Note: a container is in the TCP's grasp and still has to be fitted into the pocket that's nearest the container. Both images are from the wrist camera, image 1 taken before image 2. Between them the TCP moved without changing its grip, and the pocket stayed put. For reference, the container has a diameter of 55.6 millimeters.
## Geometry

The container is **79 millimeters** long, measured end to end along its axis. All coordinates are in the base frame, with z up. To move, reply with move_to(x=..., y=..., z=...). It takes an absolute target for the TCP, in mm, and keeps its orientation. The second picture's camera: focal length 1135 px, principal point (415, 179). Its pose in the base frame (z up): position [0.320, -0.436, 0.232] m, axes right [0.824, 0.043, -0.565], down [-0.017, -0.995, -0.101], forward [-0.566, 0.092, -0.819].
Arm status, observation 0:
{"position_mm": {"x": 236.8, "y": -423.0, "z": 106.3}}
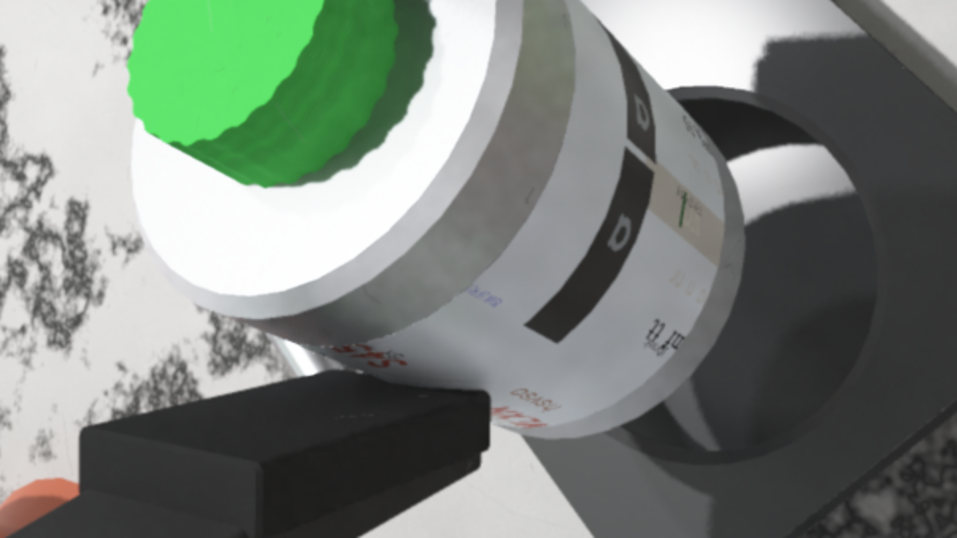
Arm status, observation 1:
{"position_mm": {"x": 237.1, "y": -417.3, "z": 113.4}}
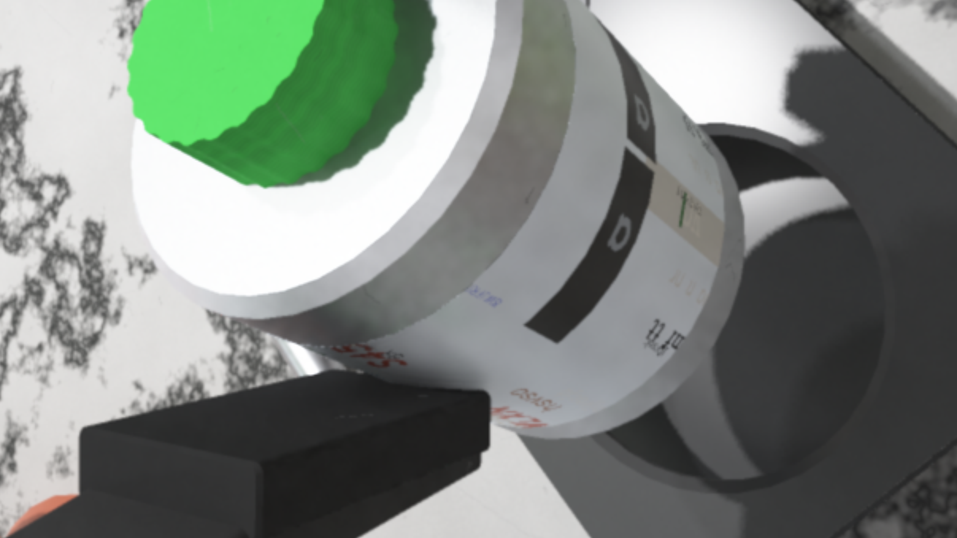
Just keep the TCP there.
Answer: move_to(x=237.1, y=-417.3, z=113.4)
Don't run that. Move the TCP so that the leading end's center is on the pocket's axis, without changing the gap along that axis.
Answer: move_to(x=242.5, y=-423.4, z=113.4)
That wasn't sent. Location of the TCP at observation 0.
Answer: {"x": 236.8, "y": -423.0, "z": 106.3}
